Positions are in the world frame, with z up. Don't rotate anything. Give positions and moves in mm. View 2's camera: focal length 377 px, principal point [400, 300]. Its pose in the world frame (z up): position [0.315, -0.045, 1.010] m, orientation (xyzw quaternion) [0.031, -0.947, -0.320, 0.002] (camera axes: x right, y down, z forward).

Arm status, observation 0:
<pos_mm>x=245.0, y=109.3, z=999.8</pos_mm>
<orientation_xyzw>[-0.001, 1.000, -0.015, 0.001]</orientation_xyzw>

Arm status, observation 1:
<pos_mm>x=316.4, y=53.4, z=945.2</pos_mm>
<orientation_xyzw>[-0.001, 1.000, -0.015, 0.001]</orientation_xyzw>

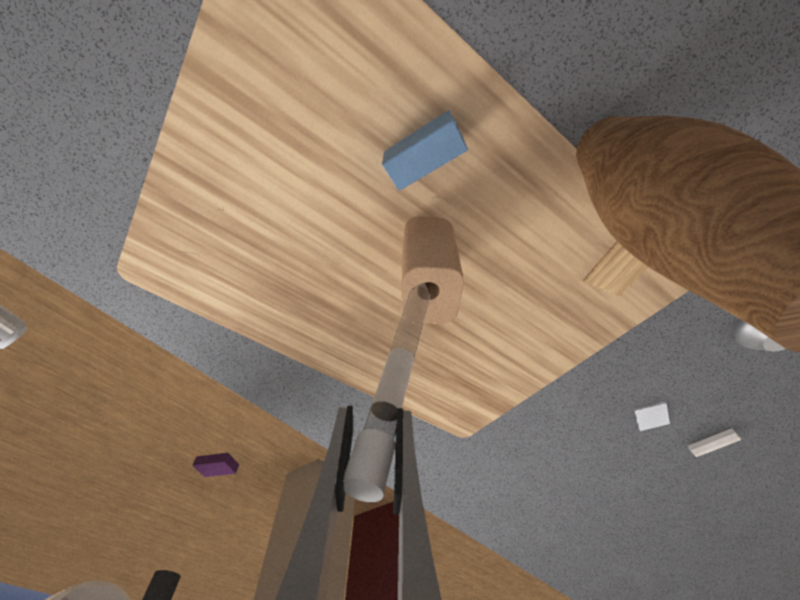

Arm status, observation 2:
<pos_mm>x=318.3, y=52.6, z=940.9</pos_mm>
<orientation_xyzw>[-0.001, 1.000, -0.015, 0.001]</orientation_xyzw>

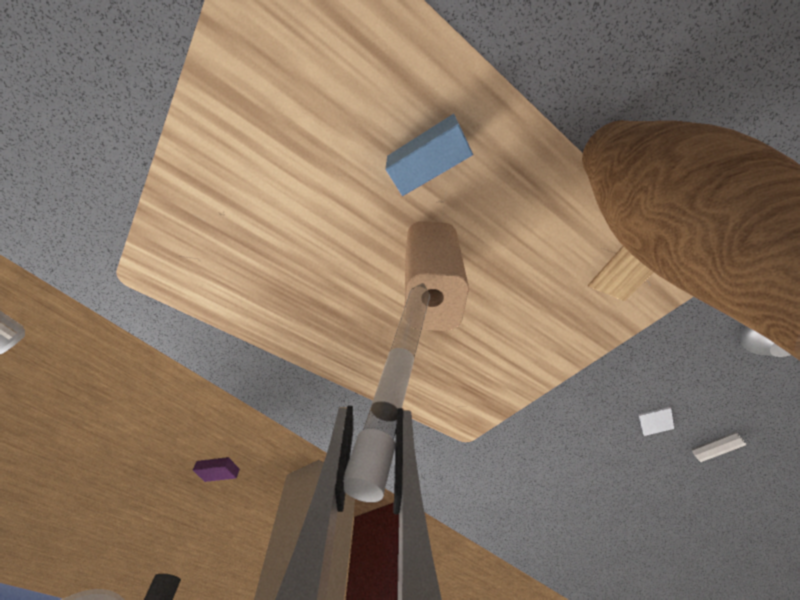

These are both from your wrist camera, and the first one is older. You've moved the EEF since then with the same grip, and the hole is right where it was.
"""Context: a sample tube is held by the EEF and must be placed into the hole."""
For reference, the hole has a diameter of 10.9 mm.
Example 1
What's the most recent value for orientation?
[-0.001, 1.000, -0.015, 0.001]
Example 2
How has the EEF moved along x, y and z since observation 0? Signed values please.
x=73.3, y=-56.7, z=-58.9
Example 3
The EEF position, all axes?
x=318.3, y=52.6, z=940.9
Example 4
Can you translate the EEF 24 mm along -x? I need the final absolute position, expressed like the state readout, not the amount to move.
x=294.3, y=52.6, z=940.9
